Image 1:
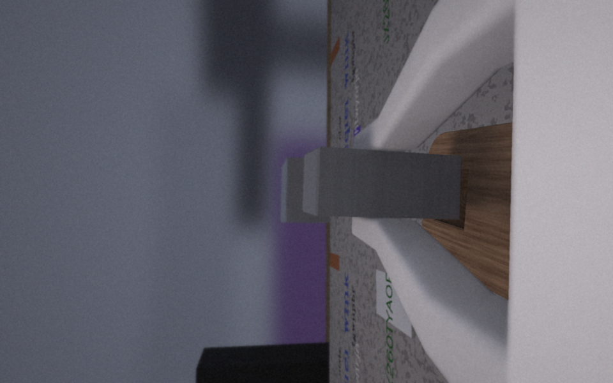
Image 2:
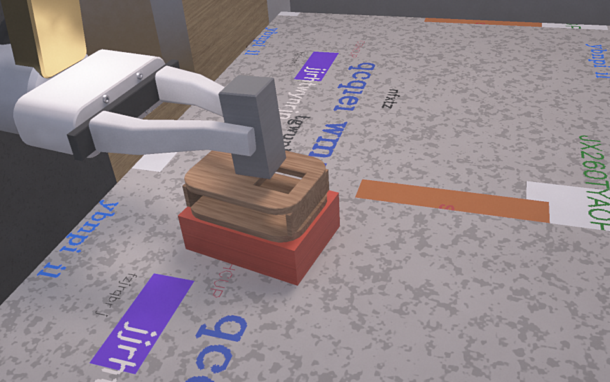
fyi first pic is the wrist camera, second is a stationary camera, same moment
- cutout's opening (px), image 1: (448, 197)
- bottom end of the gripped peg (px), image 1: (443, 187)
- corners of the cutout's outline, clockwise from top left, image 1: (436, 169), (467, 170), (463, 229), (433, 219)
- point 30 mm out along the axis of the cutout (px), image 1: (382, 195)
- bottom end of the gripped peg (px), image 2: (261, 167)
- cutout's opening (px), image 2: (280, 178)
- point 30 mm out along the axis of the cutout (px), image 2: (276, 136)
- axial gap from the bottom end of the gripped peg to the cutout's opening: 9 mm
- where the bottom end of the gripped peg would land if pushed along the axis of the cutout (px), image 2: (262, 179)
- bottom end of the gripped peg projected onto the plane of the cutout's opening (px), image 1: (463, 188)
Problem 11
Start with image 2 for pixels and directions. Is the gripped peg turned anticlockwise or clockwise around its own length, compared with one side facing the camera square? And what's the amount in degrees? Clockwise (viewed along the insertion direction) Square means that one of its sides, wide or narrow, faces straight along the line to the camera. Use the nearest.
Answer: 32 deg clockwise
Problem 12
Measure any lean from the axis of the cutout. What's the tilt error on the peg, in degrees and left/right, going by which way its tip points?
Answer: 3° right
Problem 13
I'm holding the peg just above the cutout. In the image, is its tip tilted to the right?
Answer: Yes
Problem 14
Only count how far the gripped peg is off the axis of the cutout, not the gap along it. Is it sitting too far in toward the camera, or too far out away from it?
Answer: Too far out away from it
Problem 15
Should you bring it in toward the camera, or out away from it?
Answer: In toward the camera
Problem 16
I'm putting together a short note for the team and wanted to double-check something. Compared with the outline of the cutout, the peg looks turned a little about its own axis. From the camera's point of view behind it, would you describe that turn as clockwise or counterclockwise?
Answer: Counterclockwise
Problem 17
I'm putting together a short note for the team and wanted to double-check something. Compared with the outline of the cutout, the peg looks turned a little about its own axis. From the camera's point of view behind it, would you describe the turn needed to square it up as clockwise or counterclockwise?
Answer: Clockwise
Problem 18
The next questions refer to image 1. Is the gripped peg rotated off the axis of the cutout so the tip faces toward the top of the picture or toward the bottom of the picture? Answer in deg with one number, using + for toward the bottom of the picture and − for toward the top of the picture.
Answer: 1
